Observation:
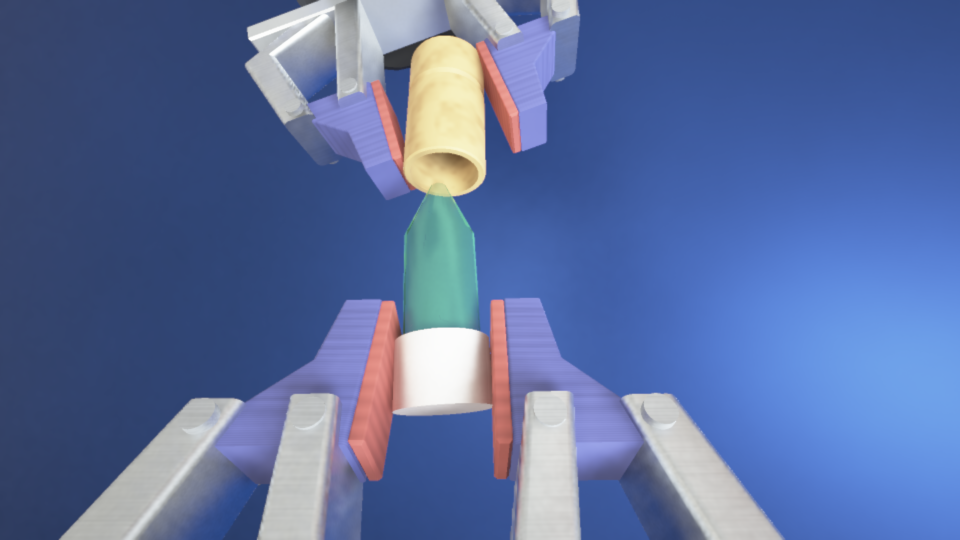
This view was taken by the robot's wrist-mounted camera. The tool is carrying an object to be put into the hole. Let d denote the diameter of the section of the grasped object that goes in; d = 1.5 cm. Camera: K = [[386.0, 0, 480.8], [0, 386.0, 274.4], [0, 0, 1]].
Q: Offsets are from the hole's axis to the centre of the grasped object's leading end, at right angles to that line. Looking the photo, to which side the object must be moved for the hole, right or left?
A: Right
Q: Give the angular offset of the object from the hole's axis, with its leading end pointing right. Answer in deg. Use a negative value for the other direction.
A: -3
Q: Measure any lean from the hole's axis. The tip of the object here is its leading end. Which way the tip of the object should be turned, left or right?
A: It should be turned to the right.
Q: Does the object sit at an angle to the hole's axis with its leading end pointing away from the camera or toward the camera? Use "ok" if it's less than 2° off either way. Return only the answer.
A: away
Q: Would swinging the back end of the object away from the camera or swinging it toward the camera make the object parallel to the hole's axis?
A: away
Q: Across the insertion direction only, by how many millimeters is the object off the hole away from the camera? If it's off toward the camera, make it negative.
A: -3 mm
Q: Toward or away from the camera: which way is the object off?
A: Toward the camera
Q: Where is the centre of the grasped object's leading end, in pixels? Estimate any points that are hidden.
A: [438, 187]
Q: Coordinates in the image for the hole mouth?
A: [444, 174]
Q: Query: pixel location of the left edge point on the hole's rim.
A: [410, 172]
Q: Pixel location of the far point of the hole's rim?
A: [443, 193]
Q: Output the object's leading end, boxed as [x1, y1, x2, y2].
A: [430, 182, 446, 192]
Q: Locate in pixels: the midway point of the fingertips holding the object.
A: [445, 323]
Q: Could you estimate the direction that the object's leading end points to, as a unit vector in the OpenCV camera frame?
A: [-0.07, -0.91, 0.42]
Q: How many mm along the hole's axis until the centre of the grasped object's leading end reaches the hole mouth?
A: 6 mm
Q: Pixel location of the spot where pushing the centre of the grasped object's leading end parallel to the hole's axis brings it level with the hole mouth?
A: [439, 166]
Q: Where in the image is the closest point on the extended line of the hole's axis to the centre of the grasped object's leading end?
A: [444, 195]
